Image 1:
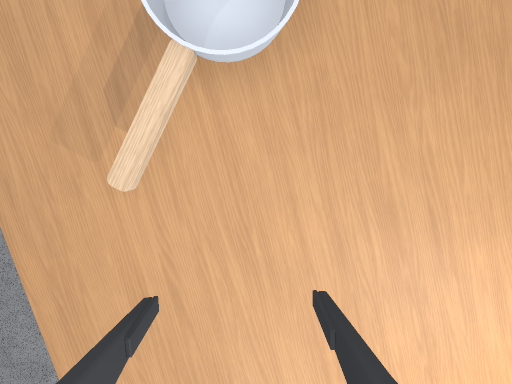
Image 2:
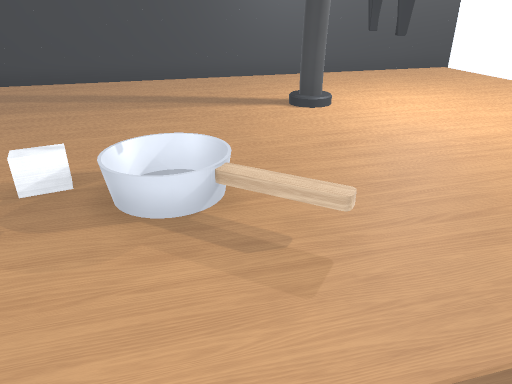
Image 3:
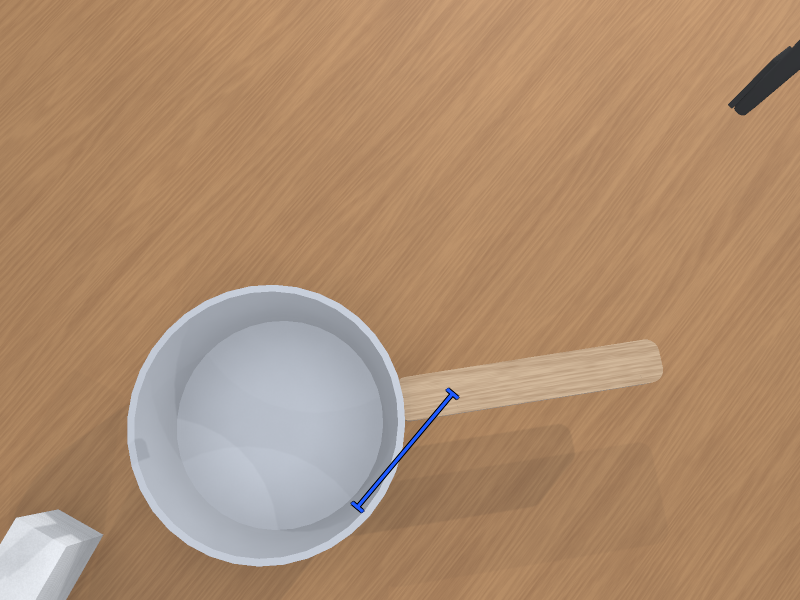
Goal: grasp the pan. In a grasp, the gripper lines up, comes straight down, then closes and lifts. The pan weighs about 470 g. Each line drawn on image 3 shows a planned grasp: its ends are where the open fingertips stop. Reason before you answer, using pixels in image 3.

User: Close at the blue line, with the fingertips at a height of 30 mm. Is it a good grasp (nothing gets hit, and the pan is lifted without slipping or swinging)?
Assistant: Open fingertips: [357, 507] and [452, 393]
Way in: a finger hits the pan at [358, 517].
Answer: No
